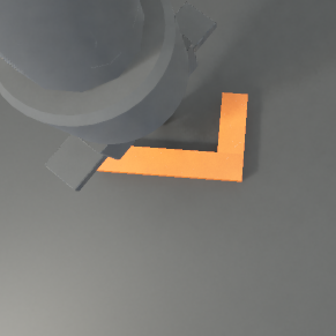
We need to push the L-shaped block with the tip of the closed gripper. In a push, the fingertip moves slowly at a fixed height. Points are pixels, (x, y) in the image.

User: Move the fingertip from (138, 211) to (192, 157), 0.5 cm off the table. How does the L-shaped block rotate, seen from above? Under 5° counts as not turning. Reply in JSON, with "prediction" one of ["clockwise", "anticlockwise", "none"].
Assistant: {"prediction": "none"}
